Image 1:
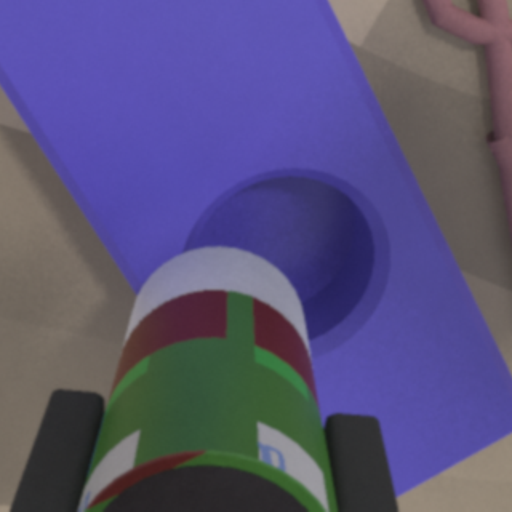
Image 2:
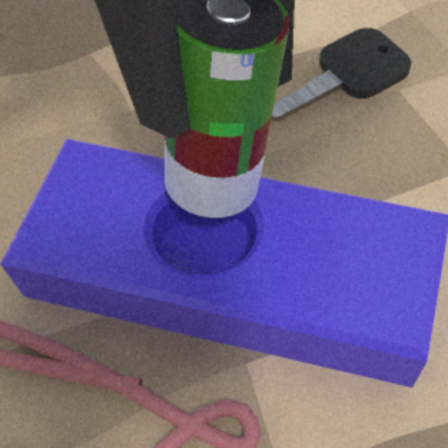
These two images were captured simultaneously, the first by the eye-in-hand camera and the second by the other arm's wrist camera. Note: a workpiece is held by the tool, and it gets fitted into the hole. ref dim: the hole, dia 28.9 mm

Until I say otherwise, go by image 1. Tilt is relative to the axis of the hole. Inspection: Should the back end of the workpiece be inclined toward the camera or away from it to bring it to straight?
The back end should be inclined 7° away from the camera.
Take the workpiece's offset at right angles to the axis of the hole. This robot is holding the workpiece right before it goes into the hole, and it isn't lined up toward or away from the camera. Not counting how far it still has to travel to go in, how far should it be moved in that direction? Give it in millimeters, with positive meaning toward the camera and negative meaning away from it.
+3.9 mm
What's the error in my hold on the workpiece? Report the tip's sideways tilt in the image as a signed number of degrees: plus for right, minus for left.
7°
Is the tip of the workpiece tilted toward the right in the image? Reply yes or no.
yes
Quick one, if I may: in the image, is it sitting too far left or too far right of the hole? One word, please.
left
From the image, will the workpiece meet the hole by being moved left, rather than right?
No
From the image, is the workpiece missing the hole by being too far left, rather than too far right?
Yes
